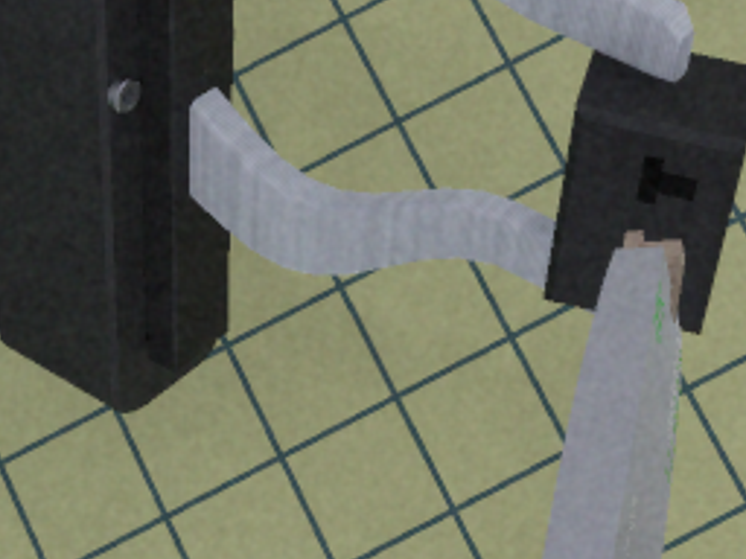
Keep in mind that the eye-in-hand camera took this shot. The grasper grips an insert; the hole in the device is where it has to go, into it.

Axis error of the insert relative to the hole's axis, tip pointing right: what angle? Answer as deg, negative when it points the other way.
-3
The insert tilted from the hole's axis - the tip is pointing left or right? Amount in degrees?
3° left
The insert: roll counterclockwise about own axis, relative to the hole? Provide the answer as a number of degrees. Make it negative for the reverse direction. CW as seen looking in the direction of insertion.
19
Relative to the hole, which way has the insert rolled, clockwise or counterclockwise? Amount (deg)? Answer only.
19° counterclockwise
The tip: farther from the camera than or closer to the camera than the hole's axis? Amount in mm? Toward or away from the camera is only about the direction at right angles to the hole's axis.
1.2 mm farther
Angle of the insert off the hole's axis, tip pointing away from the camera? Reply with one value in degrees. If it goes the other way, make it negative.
-3
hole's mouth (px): (667, 184)
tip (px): (657, 249)
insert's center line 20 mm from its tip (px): (634, 383)
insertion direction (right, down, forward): [0.19, -0.64, 0.74]
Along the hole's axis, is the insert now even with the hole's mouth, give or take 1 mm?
no
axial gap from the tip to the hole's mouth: 10.1 mm
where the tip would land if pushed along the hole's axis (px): (670, 194)
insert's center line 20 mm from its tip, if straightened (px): (627, 373)
